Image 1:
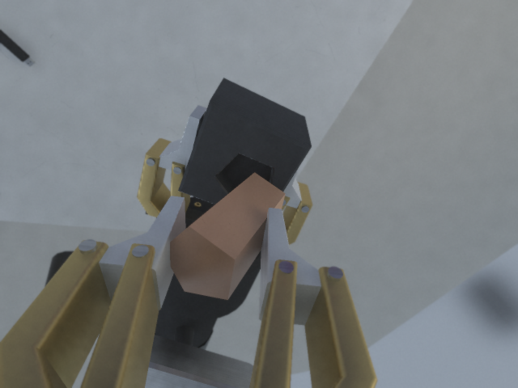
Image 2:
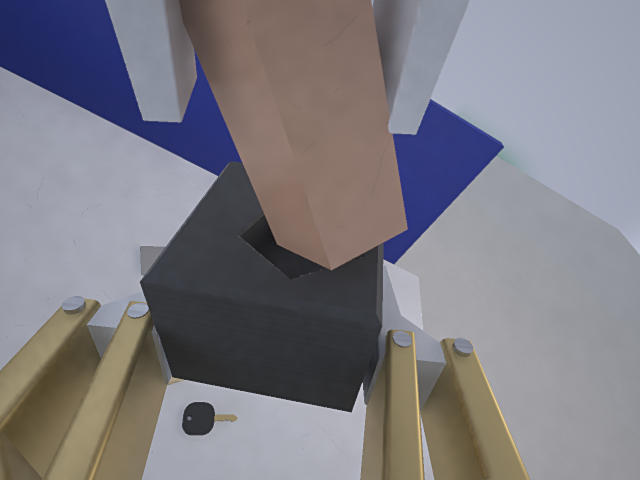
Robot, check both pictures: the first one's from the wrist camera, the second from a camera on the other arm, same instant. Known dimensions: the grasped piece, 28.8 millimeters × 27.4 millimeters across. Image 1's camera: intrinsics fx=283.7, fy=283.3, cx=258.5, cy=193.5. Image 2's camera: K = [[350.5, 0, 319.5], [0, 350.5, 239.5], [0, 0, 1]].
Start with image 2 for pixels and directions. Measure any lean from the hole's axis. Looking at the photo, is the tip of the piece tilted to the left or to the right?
To the right.

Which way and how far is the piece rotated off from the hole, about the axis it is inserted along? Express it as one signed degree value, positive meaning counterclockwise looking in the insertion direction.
-2°

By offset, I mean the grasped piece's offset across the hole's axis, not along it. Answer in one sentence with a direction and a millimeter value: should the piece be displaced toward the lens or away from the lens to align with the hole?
It should be displaced 4 mm away from the lens.

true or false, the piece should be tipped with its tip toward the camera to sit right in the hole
false

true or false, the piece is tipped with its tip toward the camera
true

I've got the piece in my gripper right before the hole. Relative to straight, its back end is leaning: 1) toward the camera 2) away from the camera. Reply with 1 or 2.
2

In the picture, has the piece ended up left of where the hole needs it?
No

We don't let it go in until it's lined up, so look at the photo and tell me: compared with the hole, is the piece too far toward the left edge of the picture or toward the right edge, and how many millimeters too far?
Toward the right edge, 9 mm
